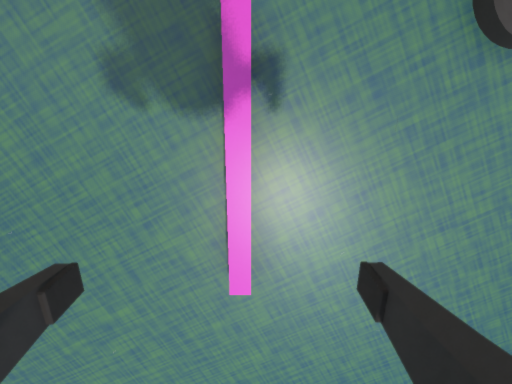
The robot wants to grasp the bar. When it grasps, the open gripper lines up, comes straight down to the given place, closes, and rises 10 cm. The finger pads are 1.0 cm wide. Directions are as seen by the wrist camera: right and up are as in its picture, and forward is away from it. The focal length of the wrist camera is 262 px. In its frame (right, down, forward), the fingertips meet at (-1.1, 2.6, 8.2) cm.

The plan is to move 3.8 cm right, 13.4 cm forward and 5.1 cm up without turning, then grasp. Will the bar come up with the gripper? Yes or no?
No

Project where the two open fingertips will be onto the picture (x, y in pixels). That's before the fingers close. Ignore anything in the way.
(237, 162) and (341, 162)
